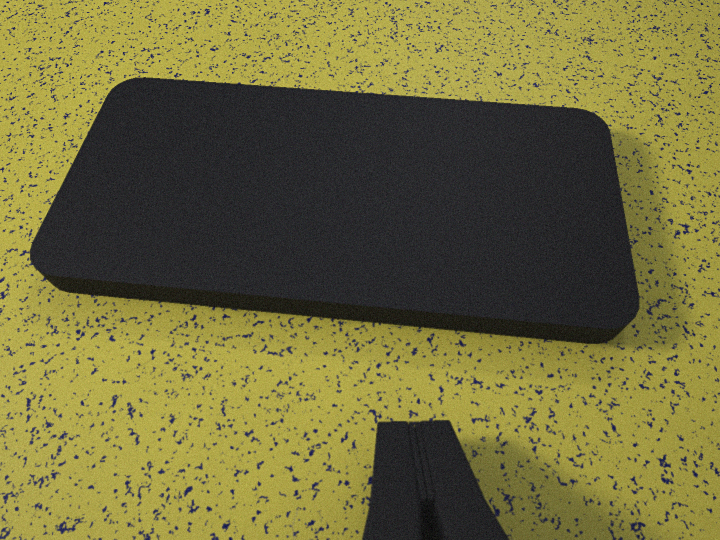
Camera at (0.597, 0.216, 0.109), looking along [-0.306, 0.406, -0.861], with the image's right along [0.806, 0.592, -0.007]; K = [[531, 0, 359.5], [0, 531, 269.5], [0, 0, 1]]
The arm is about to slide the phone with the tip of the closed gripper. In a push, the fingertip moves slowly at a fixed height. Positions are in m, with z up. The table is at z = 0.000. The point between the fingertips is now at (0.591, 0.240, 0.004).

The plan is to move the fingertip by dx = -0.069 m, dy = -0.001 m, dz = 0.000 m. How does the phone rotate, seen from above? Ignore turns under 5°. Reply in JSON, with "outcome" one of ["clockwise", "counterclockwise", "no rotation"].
{"outcome": "clockwise"}

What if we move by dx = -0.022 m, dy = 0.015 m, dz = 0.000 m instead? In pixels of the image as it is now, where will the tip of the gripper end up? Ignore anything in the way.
(369, 323)

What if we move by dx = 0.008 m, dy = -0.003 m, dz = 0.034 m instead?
(476, 439)
